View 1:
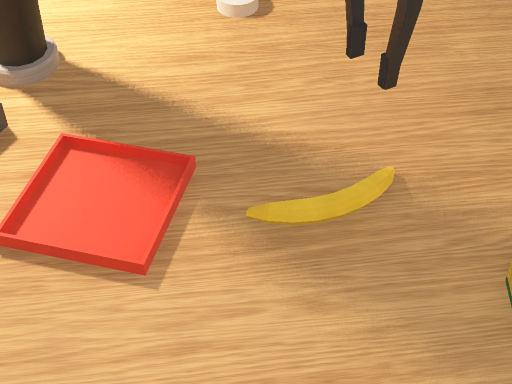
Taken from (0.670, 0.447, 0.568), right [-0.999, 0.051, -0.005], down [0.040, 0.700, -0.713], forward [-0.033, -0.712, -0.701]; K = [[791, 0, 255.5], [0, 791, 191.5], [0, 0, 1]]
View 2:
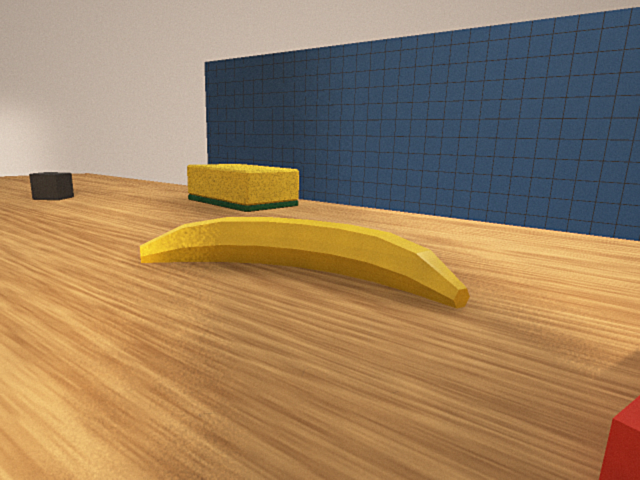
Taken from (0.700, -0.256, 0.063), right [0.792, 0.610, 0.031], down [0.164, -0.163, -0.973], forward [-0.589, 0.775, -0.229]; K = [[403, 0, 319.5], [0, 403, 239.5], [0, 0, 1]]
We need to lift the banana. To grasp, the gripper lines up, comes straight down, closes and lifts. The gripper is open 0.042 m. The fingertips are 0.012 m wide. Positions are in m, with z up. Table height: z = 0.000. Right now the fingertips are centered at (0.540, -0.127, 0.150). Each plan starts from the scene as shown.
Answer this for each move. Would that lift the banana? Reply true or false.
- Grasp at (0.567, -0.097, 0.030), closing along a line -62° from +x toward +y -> false
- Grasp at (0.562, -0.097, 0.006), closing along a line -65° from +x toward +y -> true
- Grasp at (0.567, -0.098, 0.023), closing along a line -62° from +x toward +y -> false
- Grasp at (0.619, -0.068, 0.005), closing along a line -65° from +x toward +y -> false
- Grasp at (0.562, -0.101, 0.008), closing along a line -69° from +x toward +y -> true
